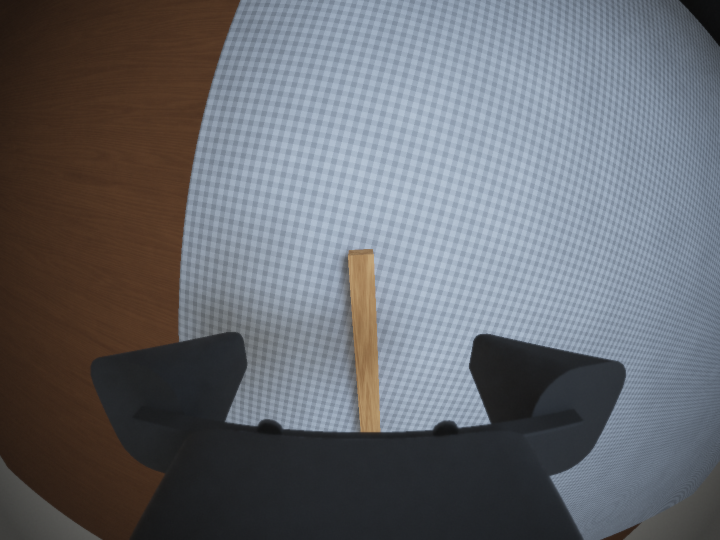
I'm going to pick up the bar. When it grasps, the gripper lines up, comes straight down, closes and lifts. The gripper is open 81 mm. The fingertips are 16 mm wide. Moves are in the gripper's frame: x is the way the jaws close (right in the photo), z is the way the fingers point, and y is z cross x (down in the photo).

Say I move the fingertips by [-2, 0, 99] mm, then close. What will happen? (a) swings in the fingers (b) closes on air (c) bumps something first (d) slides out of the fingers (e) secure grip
b

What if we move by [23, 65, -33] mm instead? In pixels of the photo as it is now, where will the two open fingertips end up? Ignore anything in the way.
[312, 530] and [512, 514]

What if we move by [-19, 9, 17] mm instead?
[219, 346] and [409, 352]
